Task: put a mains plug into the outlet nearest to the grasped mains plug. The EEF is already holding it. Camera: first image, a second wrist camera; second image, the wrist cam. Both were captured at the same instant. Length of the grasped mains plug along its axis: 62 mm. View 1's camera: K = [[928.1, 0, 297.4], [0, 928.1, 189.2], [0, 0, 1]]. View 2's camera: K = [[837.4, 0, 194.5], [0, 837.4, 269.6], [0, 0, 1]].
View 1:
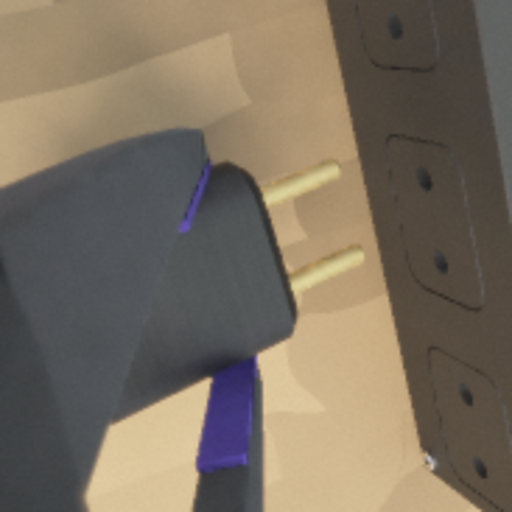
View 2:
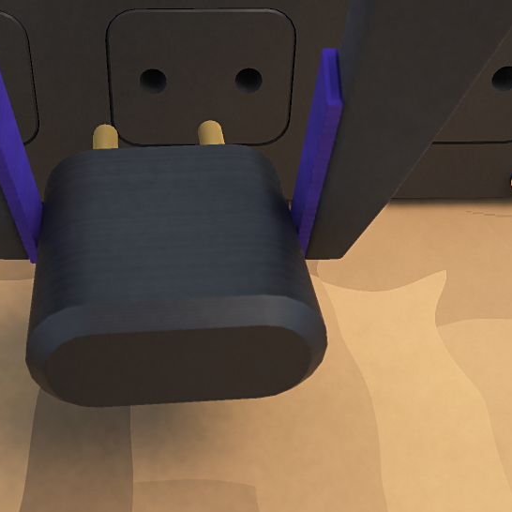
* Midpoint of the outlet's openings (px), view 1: (432,221)
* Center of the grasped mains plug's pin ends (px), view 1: (348,210)
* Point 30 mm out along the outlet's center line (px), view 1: (308,268)
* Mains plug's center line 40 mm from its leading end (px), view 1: (171,289)
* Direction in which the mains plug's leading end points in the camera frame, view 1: [0.86, -0.37, 0.36]
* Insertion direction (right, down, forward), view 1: [0.88, -0.31, 0.36]
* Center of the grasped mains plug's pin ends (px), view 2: (157,131)
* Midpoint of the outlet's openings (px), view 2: (200,81)
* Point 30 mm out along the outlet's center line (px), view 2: (204,158)
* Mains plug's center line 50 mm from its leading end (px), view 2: (173,306)
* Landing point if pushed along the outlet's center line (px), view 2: (159,88)
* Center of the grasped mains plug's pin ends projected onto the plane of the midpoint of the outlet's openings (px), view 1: (421,183)
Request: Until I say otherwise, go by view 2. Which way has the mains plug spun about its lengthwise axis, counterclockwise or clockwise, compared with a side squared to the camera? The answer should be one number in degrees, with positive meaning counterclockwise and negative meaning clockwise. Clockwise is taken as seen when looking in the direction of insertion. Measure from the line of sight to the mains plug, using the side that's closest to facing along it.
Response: -3
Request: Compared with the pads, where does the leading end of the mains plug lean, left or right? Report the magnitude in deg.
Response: Left, 5°
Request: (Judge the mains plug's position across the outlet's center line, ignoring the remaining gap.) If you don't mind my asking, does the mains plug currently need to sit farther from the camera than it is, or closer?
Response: closer
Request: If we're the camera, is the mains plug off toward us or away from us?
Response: away from us
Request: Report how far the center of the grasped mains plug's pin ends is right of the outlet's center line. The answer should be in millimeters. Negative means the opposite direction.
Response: -8.3
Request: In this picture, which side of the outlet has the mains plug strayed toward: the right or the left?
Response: It has strayed toward the left.
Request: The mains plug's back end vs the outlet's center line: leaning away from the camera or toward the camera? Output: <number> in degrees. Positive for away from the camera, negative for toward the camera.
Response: -1
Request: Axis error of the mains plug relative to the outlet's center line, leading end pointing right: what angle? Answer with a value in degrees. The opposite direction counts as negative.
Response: -4
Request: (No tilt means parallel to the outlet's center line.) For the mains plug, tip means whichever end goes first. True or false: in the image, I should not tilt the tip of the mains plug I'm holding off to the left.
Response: True
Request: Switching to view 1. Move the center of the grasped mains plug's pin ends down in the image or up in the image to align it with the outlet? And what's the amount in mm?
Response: Down, 8.3 mm
